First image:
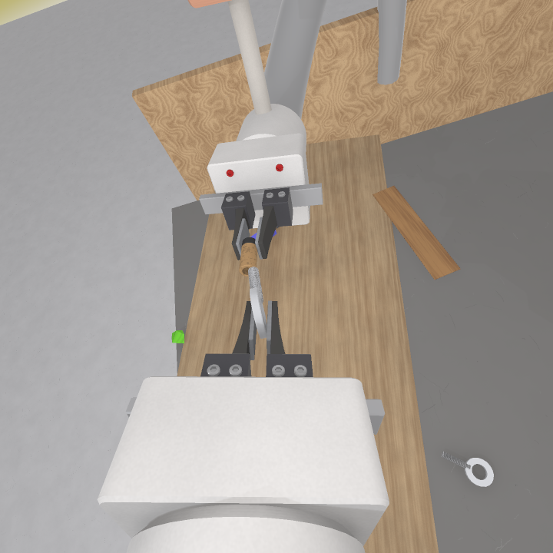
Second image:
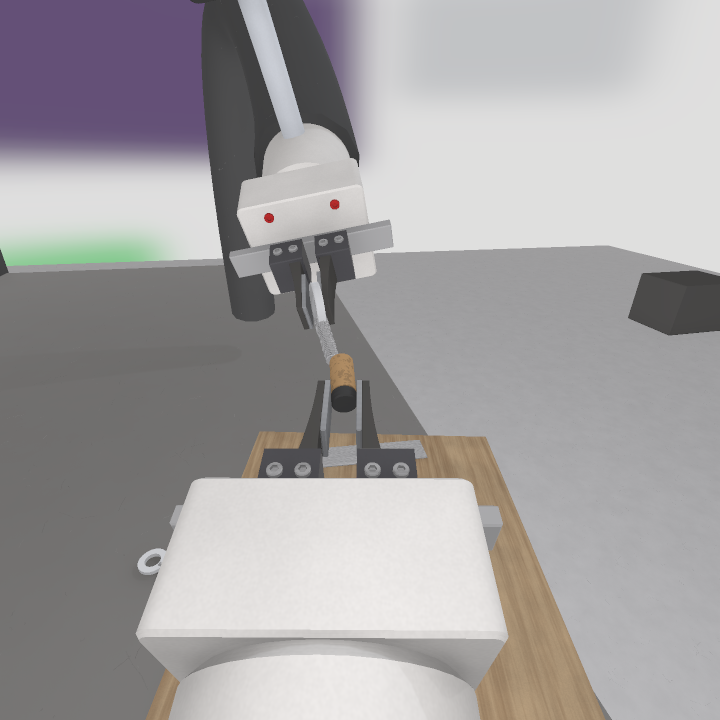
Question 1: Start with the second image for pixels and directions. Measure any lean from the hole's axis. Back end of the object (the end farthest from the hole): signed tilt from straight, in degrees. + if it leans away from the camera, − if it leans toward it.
-8°
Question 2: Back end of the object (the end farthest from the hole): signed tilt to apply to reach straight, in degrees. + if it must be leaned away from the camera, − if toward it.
8°
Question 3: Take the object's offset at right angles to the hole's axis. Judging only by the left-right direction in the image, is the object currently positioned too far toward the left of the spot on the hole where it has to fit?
Yes
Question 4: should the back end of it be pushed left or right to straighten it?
right
